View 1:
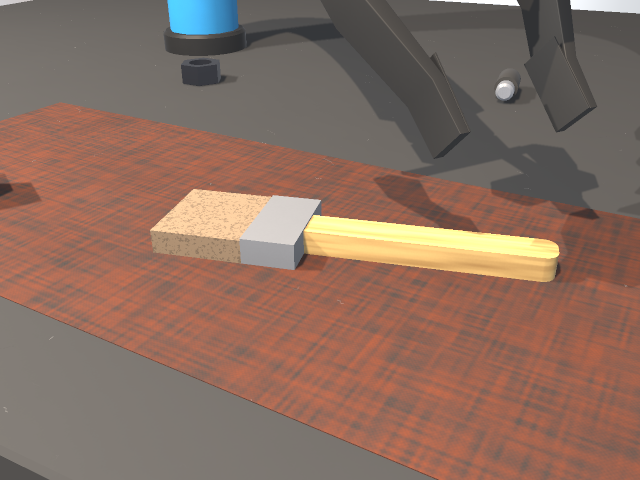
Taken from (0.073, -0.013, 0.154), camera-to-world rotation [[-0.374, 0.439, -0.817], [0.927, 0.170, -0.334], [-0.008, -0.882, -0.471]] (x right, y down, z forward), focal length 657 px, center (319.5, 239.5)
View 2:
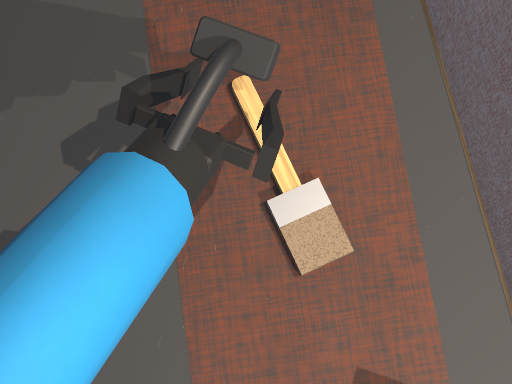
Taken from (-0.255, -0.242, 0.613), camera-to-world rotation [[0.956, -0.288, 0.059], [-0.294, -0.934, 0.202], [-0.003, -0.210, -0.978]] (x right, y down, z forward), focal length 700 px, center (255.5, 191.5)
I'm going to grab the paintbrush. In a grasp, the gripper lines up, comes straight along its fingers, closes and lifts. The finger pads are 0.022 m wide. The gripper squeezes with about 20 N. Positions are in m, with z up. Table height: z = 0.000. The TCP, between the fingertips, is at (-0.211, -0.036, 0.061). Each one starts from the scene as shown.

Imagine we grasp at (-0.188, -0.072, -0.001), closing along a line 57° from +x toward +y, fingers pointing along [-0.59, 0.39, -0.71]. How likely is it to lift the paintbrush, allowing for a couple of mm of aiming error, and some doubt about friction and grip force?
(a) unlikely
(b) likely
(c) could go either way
a

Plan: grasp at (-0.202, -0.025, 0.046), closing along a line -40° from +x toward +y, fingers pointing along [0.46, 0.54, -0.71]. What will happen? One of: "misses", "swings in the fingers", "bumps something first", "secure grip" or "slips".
misses

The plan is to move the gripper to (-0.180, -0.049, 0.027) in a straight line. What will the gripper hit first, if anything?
Nothing

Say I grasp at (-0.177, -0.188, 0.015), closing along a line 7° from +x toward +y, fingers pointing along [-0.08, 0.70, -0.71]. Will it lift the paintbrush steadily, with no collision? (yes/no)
yes

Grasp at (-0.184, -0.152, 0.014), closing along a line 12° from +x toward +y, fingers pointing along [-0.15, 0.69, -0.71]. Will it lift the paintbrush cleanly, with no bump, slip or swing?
Yes.

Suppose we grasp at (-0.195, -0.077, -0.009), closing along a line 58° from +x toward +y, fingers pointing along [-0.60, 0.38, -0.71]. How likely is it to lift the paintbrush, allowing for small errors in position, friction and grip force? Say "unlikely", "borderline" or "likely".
unlikely

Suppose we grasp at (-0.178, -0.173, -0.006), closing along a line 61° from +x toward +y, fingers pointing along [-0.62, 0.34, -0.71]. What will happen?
A finger hits the table on the way in.

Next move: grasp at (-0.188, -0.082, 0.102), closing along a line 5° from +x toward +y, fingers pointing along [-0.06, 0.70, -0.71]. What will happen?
The fingers miss it, and close on air.

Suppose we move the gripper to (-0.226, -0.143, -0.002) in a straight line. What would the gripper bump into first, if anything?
The paintbrush
